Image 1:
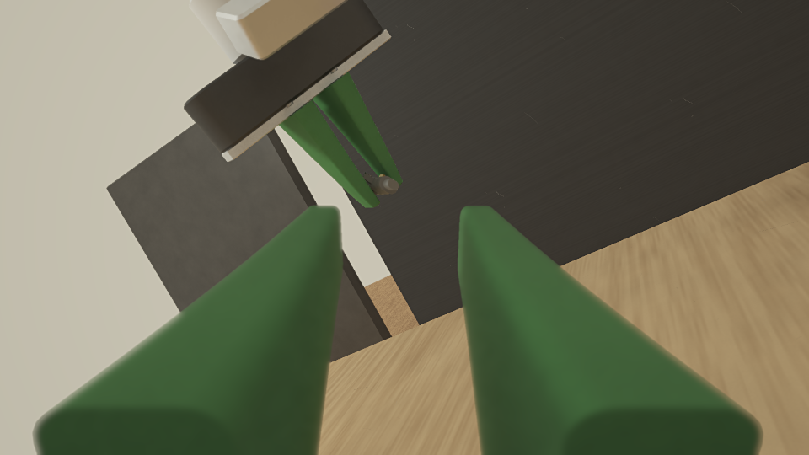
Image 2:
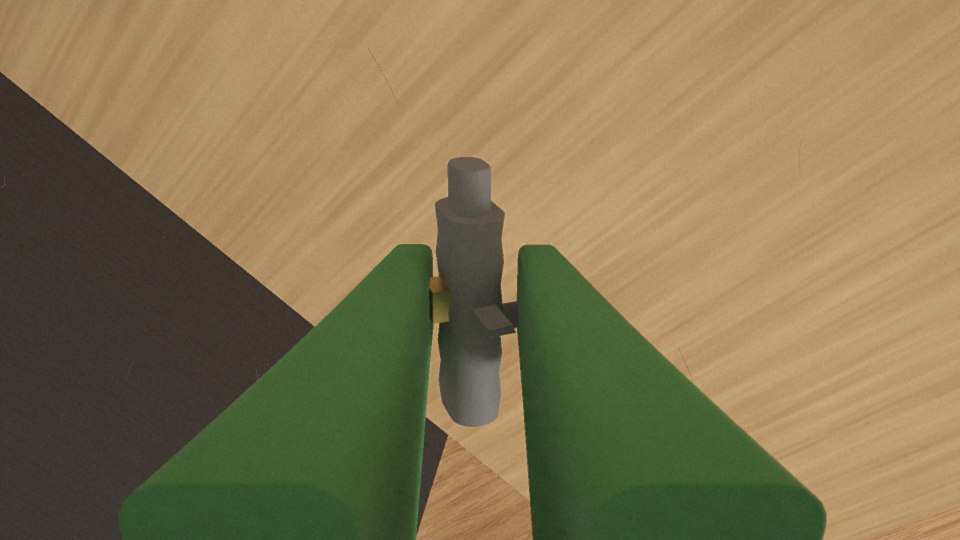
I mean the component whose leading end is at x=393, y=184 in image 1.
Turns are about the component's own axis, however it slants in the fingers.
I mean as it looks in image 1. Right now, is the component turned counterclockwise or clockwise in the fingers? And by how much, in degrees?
Counterclockwise, 20.9°
